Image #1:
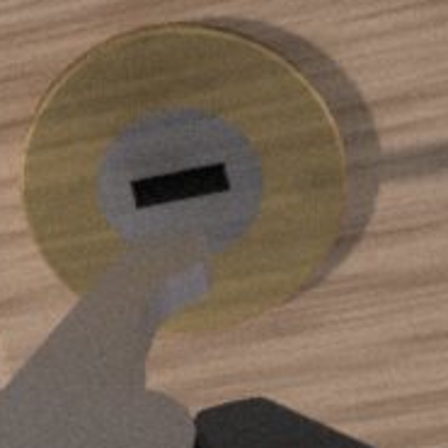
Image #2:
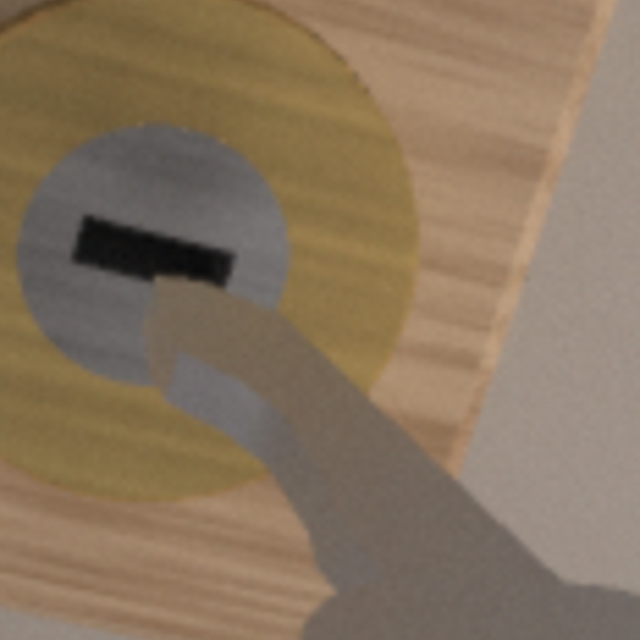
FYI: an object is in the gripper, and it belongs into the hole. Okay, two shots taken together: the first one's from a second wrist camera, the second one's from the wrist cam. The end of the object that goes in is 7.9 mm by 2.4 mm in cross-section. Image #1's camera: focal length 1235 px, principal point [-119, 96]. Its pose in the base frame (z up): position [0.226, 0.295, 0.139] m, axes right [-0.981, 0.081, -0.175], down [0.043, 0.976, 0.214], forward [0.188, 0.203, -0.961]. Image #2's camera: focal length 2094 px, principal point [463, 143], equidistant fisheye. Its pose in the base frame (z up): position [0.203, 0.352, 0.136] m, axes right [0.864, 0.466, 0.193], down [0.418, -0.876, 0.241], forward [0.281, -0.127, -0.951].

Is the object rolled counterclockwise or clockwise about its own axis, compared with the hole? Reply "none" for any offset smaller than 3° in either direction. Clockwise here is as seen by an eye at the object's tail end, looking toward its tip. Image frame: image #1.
none
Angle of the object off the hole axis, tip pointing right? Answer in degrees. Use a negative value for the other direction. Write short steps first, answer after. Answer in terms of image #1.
Tip at [190, 239]
30 mm back along its center line: [52, 424]
If it were straight, that would be at [227, 418]
The difference has a component of 174.7 px left
At about 18.18 px/mm, that's 174.7 / 18.18 = 9.6 mm
Its tail end leans asin(9.6 / 30) = 19° that way, so its tip points right
Answer: 19
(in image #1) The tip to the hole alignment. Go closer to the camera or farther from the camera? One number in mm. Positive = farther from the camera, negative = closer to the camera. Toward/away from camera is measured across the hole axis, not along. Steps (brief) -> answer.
Image #1: tip at [190, 239], hole at [179, 185]
Image #2: tip at [173, 302], hole at [153, 257]
Let g be the gap along the axis, d the offset away from image #1's camera, and s the offset to the right in image #1
s ≈ 0.0 mm
In image #1 it looks 4.2 mm out along the axis: 0.29 g + 0.96 d = 4.2
In image #2 it looks 2.2 mm out along the axis: 0.3 g - 0.85 d - 0.43 s = 2.2
Solving: g = 10.6 mm, d = 1.2 mm
Answer: -1.2
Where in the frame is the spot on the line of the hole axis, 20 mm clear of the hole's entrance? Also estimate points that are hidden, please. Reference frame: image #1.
[196, 266]
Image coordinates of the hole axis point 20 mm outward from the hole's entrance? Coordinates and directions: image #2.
[179, 398]
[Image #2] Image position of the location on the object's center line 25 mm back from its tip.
[426, 572]
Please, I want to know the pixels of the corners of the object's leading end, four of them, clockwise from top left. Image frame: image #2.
[156, 276], [202, 281], [189, 328], [143, 324]
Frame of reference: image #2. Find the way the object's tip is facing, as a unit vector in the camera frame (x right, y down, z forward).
[-0.48, -0.33, 0.82]
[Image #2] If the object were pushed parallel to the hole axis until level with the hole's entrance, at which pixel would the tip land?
[160, 236]
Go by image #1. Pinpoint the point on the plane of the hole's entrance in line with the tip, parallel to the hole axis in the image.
[182, 198]
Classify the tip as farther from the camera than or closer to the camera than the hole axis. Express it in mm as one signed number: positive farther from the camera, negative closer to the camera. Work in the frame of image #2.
-1.1
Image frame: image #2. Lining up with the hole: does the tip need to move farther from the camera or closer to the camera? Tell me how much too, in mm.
Farther, 1.1 mm
